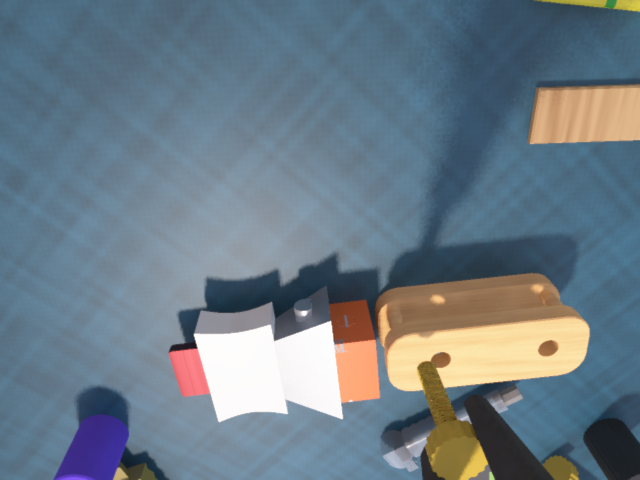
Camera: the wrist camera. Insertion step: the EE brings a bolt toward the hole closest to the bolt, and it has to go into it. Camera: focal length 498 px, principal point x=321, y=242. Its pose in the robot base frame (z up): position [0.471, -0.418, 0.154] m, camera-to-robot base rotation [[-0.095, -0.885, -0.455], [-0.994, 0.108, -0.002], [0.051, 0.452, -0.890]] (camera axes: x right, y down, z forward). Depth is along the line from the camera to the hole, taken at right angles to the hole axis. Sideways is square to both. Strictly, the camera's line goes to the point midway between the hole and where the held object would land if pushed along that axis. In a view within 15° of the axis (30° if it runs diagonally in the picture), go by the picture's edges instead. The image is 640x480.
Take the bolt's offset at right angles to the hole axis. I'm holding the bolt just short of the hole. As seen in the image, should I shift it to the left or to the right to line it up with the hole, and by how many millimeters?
To the right, 5.3 mm
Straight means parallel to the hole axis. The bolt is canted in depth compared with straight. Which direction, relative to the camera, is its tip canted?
Away from the camera
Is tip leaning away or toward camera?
away
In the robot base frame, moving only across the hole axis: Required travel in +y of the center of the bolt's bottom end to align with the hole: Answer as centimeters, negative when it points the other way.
-0.74
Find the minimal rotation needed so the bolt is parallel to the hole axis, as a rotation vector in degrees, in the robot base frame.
[0, -4, 0]
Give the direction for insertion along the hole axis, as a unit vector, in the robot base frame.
[0.00, 0.00, -1.00]
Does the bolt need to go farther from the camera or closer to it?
Farther from the camera, by 8.3 mm.
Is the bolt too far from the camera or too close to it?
Too close to the camera, by 8.3 mm.
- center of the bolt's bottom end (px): x=426, y=368
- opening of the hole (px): x=440, y=360
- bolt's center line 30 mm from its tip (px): x=454, y=443
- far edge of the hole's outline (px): x=443, y=367
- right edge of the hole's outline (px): x=450, y=356
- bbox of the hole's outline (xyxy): [430, 351, 451, 368]
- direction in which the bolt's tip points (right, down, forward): [-0.04, -0.38, 0.92]
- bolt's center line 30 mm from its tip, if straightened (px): x=454, y=449
